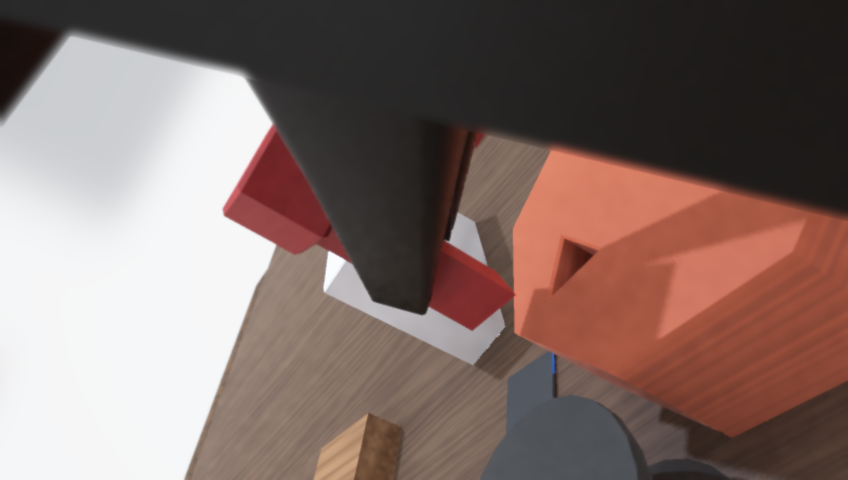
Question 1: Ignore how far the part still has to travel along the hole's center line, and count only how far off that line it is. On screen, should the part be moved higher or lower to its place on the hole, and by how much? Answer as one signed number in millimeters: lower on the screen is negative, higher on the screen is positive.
+15 mm
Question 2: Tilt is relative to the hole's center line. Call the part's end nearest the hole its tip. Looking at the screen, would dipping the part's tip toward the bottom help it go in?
No
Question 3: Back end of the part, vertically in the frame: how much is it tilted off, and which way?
2°, up
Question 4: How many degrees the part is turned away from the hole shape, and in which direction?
8° clockwise
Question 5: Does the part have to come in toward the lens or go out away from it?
in
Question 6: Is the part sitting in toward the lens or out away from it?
out
